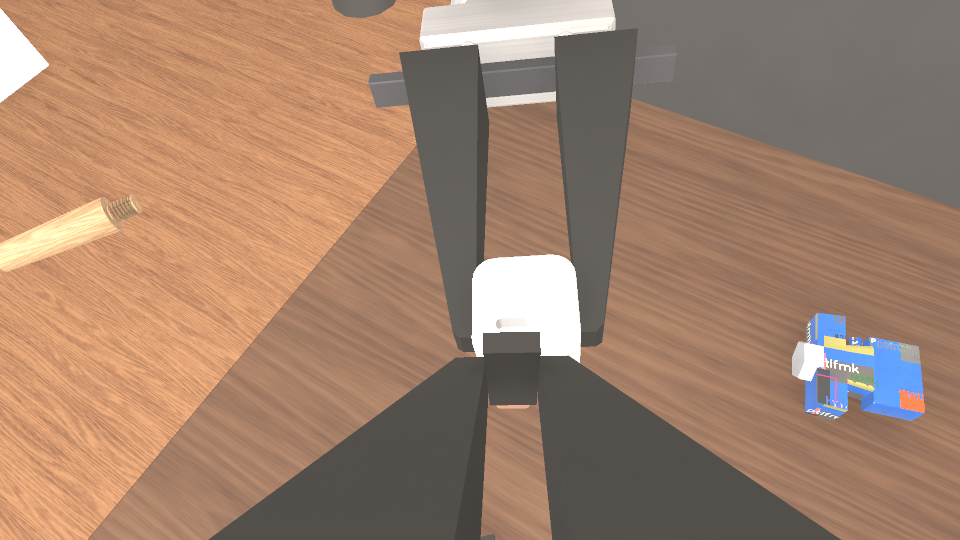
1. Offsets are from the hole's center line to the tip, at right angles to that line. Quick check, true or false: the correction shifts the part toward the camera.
False
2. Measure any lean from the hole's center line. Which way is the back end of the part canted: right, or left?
It's canted right.
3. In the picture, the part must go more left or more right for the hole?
More right
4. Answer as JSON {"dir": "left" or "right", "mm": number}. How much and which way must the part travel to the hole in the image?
{"dir": "right", "mm": 3.9}
